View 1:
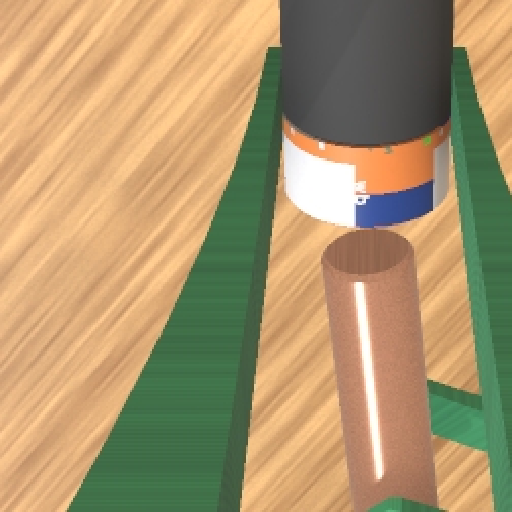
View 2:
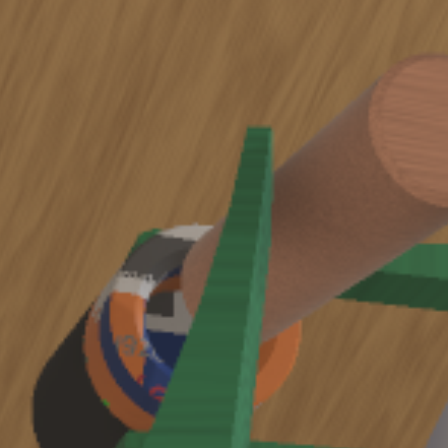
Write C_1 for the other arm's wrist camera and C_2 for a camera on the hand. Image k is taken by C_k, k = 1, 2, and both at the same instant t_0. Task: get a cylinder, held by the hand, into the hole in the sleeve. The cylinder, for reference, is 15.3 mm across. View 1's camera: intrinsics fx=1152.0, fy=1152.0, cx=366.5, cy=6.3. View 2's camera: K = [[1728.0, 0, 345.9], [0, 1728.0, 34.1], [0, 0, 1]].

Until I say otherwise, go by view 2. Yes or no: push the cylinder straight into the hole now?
No. Swing the cylinder's back end 5° toward the top of the picture, pivoting on its tip. Then push it straight in.
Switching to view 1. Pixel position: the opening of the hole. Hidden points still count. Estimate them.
[367, 184]
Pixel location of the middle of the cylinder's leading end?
[367, 250]
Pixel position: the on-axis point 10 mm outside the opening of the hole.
[367, 238]
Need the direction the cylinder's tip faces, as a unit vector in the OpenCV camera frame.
[-0.09, -0.93, -0.37]
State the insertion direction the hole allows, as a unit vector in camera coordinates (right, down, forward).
[0.00, -0.93, -0.37]
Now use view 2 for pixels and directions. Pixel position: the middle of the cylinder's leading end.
[238, 286]
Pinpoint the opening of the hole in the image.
[207, 317]
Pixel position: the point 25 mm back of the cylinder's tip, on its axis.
[308, 232]
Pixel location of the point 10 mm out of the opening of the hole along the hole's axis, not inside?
[232, 292]
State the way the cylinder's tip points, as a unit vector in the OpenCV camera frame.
[-0.37, 0.36, 0.86]
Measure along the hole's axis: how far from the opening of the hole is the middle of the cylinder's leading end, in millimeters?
12.3 mm
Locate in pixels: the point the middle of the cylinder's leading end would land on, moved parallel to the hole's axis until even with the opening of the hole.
[207, 317]
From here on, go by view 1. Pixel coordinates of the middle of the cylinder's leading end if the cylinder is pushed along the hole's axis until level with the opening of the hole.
[367, 184]
